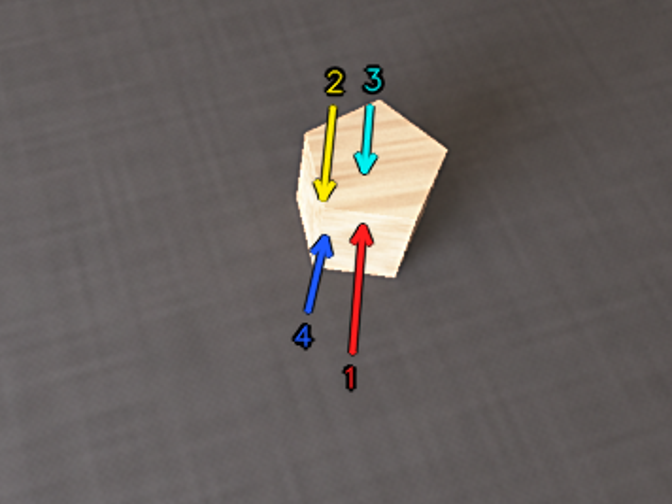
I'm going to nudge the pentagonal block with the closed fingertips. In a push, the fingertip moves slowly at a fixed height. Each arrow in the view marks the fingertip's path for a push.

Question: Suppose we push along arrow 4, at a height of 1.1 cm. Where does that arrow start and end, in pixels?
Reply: From (308, 310) to (325, 238)

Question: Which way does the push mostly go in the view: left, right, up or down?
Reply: up

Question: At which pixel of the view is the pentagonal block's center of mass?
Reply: (365, 193)

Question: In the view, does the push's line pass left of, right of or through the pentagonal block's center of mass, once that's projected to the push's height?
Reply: Left of it

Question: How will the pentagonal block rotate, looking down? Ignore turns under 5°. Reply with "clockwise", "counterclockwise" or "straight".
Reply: clockwise
